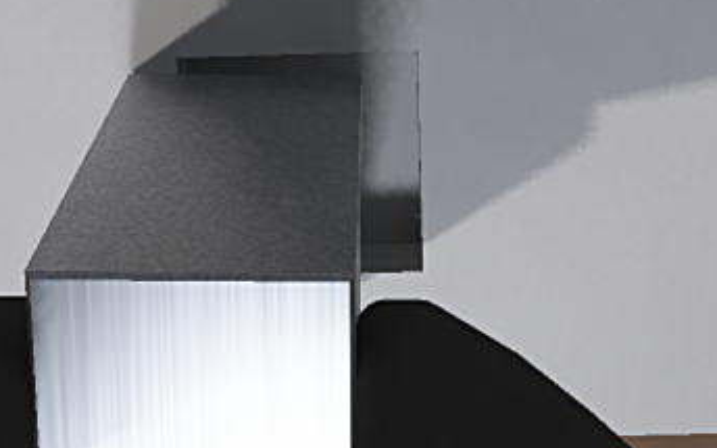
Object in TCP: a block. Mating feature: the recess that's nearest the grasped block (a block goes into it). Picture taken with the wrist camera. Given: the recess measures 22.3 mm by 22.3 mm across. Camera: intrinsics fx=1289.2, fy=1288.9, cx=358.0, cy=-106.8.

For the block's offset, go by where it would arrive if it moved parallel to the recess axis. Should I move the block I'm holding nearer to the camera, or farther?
I should move it nearer.

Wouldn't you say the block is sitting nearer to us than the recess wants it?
No

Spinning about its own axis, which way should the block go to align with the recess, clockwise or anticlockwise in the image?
It should go anticlockwise.

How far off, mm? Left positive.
4.8 mm

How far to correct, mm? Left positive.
-4.8 mm

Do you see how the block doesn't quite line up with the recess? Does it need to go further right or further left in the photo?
It needs to go further right.
